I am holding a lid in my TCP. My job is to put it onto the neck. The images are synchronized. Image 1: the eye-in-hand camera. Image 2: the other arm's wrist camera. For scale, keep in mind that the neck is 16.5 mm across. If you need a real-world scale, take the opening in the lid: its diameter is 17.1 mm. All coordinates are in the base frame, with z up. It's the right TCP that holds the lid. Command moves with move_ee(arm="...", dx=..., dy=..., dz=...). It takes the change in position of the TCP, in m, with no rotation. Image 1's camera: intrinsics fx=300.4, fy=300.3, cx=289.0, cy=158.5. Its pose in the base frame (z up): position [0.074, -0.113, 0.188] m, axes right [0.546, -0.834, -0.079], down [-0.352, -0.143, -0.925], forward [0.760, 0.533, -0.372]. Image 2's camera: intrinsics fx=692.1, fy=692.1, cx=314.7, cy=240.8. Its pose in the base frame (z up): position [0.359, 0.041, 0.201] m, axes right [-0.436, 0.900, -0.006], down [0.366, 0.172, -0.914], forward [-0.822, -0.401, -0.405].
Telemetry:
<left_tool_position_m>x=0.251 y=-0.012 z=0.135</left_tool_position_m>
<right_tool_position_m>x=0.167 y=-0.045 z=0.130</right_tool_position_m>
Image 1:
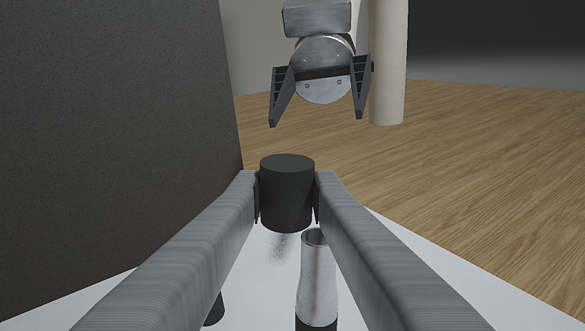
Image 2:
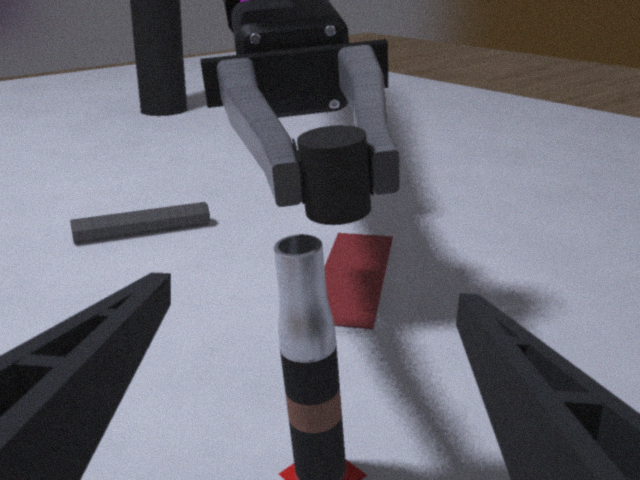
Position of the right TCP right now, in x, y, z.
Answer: x=0.167 y=-0.045 z=0.130

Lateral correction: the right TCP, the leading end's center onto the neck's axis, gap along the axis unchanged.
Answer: move_ee(arm="right", dx=0.010, dy=-0.011, dz=-0.001)
